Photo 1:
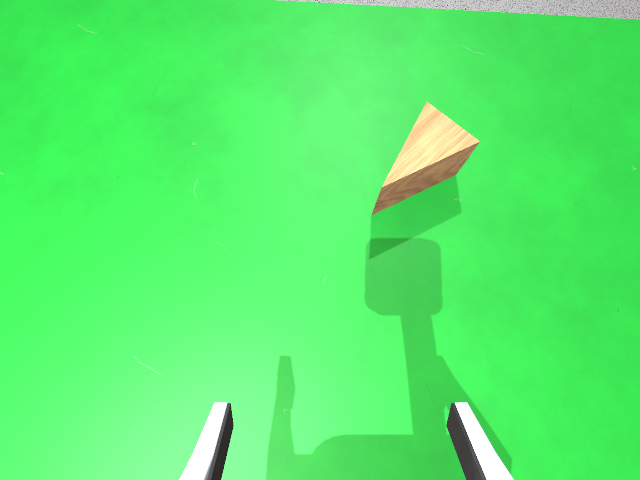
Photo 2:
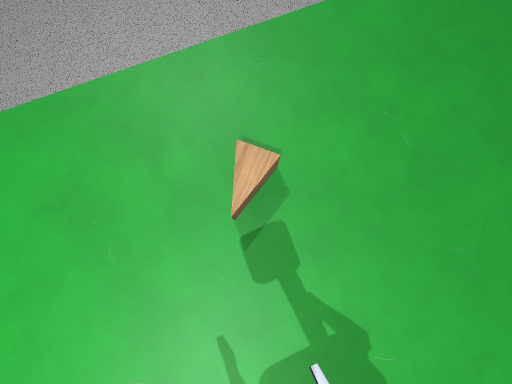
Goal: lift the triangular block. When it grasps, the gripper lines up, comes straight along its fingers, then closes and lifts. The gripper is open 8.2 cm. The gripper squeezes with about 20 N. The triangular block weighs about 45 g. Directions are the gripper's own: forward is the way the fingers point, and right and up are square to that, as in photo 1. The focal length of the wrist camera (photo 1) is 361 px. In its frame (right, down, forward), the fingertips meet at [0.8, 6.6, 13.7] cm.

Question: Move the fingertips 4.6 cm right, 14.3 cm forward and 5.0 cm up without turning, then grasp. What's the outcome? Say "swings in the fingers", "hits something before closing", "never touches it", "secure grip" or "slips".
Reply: secure grip

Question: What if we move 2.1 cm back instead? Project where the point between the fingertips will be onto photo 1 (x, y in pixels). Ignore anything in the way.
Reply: [344, 468]

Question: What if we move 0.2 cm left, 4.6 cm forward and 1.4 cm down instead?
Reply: [329, 355]

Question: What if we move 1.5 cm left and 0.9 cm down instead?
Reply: [301, 429]

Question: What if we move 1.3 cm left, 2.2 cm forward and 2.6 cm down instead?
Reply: [307, 412]

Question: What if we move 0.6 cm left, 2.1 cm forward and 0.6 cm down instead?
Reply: [324, 382]

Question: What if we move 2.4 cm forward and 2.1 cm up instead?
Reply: [339, 328]

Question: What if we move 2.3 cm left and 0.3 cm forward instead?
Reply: [279, 407]
